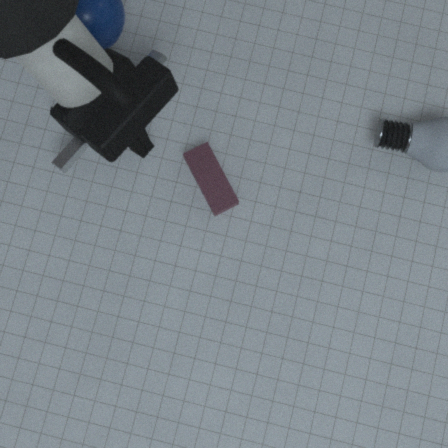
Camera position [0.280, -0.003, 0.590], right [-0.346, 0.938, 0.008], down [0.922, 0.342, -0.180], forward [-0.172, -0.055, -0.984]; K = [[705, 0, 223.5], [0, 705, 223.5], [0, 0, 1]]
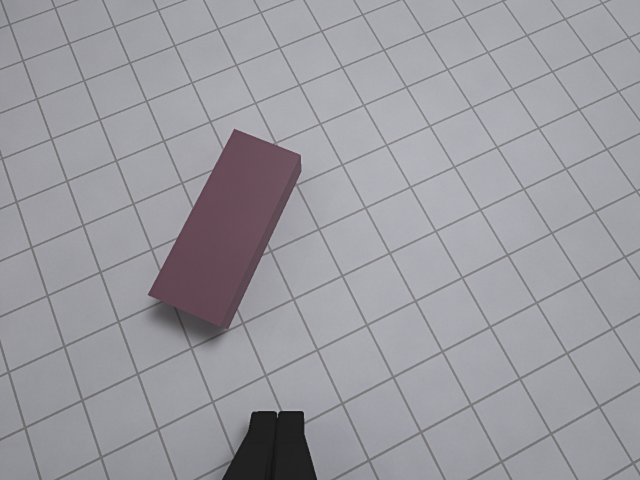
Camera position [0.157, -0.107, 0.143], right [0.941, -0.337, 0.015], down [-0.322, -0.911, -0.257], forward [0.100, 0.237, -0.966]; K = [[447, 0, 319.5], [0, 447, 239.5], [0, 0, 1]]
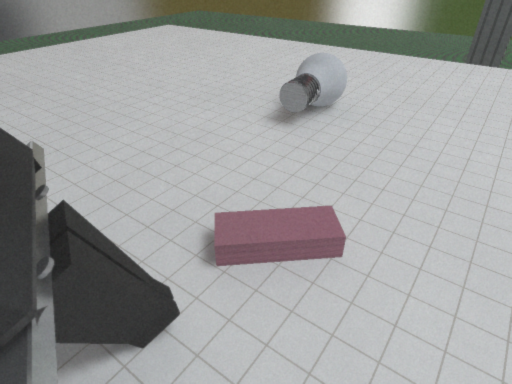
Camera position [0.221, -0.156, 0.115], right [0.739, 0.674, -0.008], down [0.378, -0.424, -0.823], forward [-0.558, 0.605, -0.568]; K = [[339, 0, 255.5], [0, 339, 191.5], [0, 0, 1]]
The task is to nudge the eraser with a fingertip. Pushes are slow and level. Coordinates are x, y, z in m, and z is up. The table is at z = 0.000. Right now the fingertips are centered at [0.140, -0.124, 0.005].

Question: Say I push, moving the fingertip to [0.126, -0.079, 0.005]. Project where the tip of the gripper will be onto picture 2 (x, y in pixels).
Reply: [187, 305]

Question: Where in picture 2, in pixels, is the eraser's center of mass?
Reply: [231, 227]

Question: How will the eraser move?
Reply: It slides, and turns clockwise by about 20° (seen from above).
